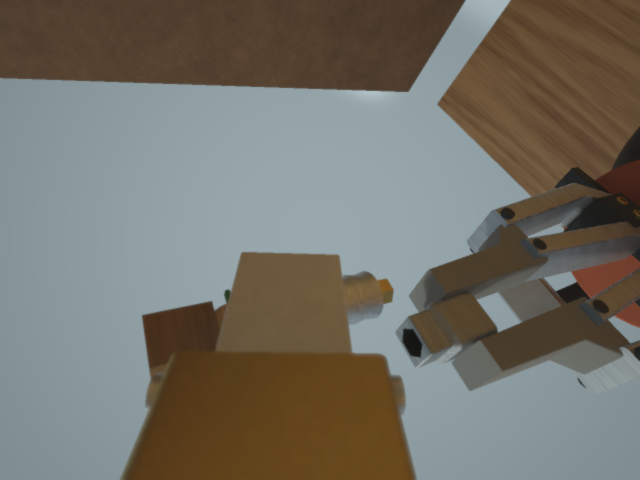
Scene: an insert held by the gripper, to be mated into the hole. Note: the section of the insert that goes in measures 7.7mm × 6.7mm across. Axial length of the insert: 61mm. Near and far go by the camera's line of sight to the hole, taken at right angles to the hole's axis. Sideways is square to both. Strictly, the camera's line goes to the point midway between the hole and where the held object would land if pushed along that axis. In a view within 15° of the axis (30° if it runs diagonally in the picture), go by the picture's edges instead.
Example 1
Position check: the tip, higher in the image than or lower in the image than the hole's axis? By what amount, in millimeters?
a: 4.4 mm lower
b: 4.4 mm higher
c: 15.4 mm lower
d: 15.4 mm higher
d

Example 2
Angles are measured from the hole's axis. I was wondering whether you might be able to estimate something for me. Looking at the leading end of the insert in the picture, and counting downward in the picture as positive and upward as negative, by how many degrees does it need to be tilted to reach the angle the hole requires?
-2°

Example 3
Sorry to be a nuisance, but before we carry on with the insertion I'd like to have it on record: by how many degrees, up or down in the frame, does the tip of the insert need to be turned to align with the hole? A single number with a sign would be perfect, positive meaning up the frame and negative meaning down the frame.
+2°

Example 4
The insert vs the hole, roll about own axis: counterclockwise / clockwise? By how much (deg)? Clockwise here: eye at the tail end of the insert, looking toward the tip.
0°

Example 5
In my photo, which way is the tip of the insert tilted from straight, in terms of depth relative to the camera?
Away from the camera

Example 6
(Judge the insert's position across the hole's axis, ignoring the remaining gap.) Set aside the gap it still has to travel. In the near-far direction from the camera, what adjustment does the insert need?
Move it nearer the camera.

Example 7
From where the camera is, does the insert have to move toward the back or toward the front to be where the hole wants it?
front

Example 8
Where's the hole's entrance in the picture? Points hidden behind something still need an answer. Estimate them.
(411, 342)

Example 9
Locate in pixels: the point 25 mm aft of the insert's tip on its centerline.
(307, 309)

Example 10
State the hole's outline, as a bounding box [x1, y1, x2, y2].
[402, 328, 422, 357]

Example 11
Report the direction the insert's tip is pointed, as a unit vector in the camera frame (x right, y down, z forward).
[0.88, -0.12, 0.47]

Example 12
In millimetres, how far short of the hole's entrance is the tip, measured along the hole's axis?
0.9 mm

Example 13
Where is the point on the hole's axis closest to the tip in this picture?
(409, 343)

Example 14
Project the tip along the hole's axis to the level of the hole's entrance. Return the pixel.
(388, 289)

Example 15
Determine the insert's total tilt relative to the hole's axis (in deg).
4
